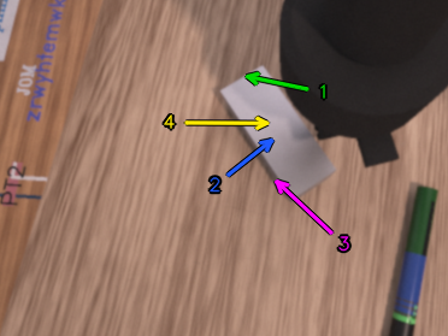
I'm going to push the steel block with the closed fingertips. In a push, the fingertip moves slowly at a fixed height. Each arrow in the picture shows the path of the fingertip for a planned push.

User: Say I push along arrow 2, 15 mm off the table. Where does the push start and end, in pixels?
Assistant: From (228, 174) to (271, 140)

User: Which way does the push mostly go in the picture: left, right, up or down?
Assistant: right

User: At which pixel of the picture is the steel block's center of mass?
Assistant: (277, 135)

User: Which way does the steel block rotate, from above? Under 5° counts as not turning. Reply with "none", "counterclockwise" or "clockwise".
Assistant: none
